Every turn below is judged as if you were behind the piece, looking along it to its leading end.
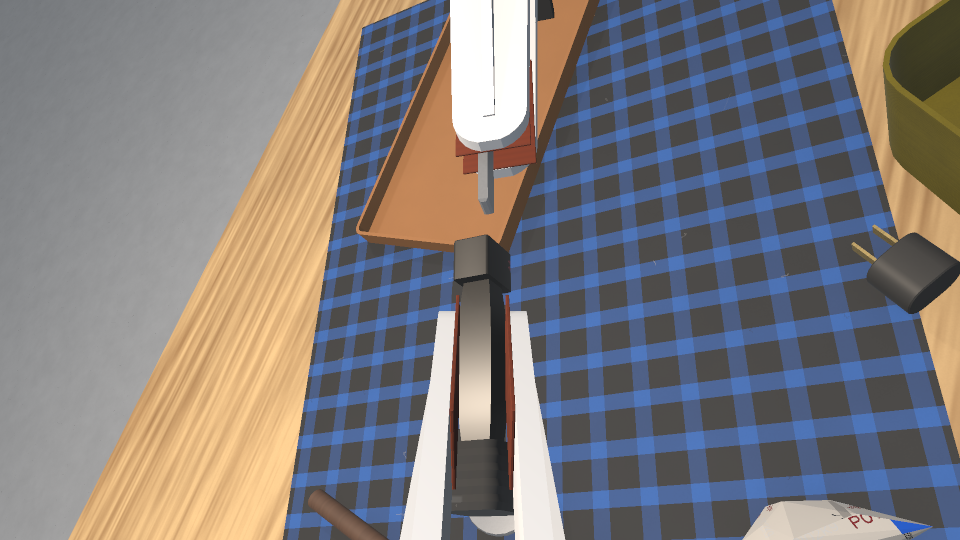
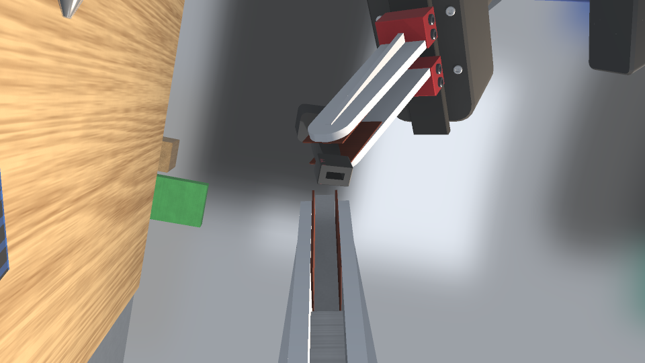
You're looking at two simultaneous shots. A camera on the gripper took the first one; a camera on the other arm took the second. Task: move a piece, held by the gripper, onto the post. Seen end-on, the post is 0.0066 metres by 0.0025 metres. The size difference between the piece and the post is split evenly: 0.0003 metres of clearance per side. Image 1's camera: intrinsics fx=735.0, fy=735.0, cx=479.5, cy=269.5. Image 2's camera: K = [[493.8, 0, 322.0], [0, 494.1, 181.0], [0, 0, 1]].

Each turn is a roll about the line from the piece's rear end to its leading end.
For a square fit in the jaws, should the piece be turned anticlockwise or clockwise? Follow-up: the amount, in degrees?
26 degrees clockwise
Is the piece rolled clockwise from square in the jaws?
no
